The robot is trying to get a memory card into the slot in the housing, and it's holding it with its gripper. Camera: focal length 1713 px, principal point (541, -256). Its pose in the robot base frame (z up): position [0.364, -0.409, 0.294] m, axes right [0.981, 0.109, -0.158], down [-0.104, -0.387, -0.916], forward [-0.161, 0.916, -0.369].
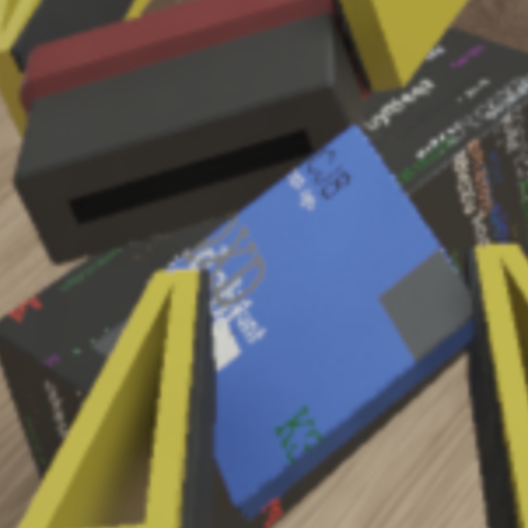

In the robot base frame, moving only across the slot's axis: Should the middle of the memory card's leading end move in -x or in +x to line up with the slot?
-x
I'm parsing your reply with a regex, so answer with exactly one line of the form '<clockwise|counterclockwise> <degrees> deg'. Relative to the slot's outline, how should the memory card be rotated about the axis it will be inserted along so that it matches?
clockwise 14 deg
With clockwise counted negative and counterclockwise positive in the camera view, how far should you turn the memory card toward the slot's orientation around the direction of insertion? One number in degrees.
-14°
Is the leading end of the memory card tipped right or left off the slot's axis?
left
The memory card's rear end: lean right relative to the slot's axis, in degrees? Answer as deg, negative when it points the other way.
16
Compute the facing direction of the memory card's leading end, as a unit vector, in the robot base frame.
[-0.52, 0.86, -0.01]
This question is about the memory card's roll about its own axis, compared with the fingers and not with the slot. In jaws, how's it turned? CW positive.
-30°
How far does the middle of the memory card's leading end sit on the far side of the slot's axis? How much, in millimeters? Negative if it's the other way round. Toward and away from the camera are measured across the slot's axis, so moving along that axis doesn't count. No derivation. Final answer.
-5
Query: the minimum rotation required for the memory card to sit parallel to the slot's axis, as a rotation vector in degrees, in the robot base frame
[2, 1, -17]
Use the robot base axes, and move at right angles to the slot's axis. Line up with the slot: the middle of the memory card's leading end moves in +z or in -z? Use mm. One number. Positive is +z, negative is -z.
-3
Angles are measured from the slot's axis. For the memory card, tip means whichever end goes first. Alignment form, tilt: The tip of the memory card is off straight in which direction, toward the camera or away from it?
The tip is off straight by 7° away from the camera.
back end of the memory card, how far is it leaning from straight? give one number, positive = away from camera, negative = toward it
-7°
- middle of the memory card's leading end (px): (258, 209)
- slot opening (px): (191, 176)
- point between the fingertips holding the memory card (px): (340, 320)
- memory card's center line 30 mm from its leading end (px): (359, 398)
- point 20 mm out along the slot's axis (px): (180, 310)
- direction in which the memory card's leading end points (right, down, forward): [-0.41, -0.27, 0.87]
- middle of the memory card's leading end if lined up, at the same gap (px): (185, 248)
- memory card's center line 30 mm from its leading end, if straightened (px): (251, 444)
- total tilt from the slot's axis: 17°
